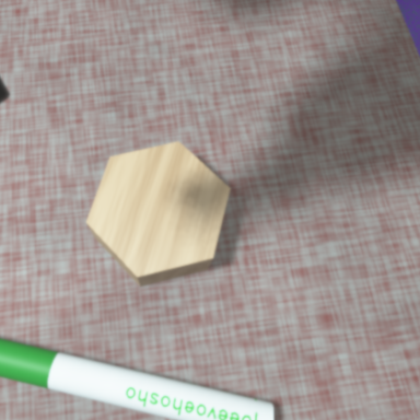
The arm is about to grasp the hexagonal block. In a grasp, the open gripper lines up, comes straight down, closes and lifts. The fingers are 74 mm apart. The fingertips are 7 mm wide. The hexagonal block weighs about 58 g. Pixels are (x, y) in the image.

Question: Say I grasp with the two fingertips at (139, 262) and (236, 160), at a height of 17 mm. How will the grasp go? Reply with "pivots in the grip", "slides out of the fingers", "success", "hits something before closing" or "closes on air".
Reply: hits something before closing
